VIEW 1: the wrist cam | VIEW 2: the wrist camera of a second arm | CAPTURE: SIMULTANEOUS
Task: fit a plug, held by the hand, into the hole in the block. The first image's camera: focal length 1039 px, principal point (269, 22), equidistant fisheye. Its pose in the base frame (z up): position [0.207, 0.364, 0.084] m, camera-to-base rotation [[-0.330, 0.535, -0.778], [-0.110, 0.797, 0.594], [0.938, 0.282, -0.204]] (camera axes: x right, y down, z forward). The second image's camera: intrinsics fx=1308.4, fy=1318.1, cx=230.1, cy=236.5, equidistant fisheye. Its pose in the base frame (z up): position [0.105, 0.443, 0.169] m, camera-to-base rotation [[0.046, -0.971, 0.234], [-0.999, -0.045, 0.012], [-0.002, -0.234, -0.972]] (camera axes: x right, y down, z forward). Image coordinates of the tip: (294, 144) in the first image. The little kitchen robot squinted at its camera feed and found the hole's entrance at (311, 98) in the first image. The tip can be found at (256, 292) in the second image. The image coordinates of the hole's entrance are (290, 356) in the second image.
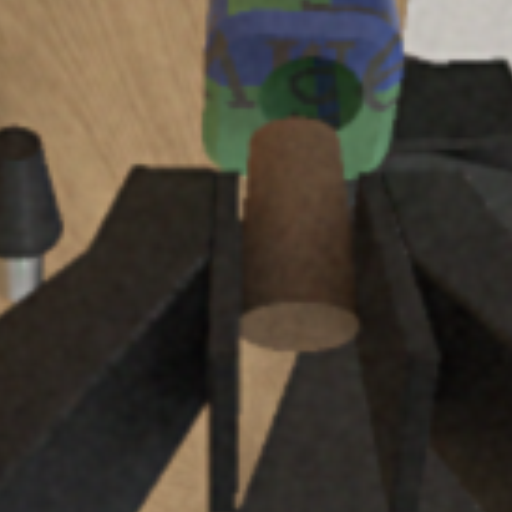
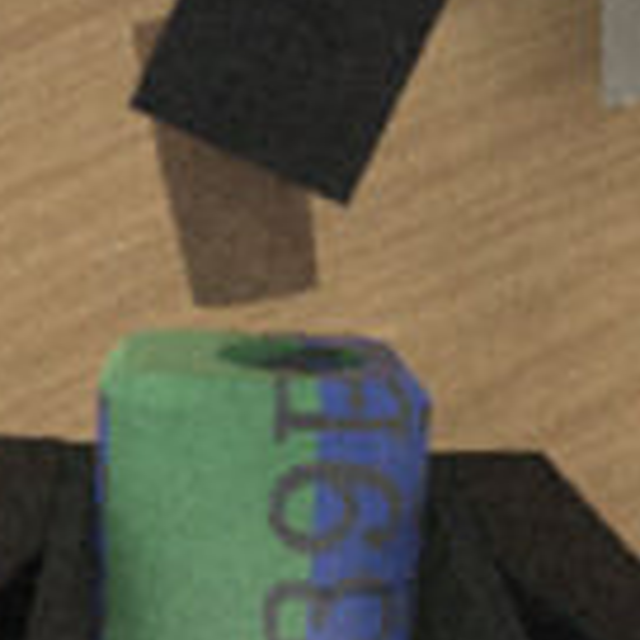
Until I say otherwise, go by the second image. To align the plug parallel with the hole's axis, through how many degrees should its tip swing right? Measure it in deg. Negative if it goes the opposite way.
-12

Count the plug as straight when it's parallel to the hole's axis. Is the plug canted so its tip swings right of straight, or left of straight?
Right

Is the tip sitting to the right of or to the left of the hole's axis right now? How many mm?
2.9 mm left

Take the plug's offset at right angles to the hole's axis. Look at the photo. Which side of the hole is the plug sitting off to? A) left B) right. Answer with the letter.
A

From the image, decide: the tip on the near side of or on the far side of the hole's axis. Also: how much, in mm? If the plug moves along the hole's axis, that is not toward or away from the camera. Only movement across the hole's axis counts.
1.6 mm to the far side

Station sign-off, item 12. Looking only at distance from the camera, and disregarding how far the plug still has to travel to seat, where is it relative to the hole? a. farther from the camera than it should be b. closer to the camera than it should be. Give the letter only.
a

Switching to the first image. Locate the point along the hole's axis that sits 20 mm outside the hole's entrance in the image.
(319, 231)

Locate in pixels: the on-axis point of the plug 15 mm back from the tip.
(296, 265)

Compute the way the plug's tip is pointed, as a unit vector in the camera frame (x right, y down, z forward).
[0.00, -0.76, 0.66]

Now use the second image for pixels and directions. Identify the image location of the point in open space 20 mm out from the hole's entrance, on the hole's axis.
(302, 98)

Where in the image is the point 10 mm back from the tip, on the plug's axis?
(234, 166)

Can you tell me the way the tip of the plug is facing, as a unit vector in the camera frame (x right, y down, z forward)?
[0.17, 0.98, 0.12]

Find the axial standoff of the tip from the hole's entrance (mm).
4.7

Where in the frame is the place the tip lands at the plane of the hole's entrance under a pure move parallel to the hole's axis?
(253, 350)

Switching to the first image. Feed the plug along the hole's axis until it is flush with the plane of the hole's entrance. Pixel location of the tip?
(293, 116)
